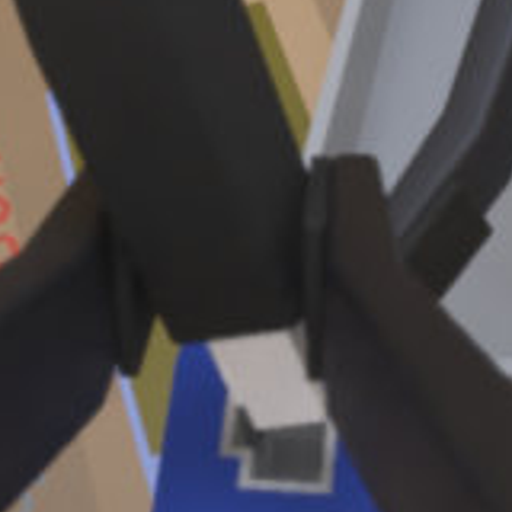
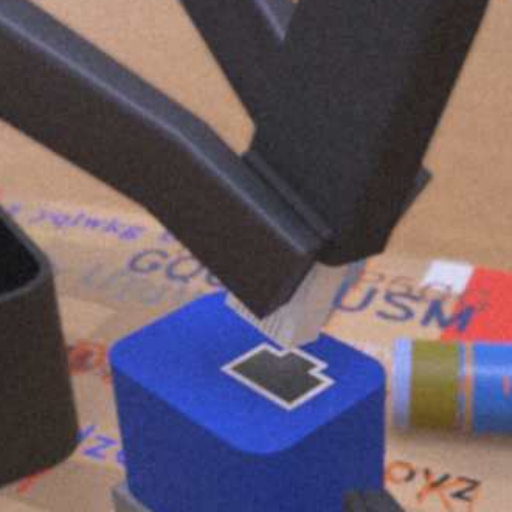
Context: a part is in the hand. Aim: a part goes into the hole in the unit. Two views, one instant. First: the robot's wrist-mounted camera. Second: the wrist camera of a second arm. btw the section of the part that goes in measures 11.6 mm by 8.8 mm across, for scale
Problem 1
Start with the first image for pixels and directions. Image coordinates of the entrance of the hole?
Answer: (291, 427)

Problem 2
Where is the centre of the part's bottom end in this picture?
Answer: (296, 380)

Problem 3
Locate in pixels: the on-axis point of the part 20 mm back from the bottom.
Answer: (229, 227)

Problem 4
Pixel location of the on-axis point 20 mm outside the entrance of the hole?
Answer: (278, 328)

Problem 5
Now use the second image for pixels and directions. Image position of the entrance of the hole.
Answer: (276, 375)

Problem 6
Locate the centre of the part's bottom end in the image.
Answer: (270, 322)

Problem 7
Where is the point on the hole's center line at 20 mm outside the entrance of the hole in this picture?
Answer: (270, 251)

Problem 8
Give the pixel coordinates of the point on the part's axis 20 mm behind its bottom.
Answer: (318, 193)

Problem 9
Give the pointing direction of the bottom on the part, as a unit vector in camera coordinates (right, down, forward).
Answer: [-0.25, 0.84, 0.49]

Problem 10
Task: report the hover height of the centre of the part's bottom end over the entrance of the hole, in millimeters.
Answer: 9.6

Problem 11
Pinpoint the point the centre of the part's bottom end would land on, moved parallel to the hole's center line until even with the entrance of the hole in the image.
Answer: (273, 379)

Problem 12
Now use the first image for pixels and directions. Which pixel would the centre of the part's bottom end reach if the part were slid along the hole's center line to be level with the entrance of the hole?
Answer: (301, 425)

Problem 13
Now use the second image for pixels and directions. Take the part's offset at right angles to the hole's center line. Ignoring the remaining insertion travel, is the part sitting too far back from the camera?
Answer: No.

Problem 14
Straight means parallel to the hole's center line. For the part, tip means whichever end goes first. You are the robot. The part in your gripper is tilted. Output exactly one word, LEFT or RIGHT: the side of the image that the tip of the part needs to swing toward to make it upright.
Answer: RIGHT

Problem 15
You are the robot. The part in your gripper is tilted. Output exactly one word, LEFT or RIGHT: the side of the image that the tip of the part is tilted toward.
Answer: LEFT
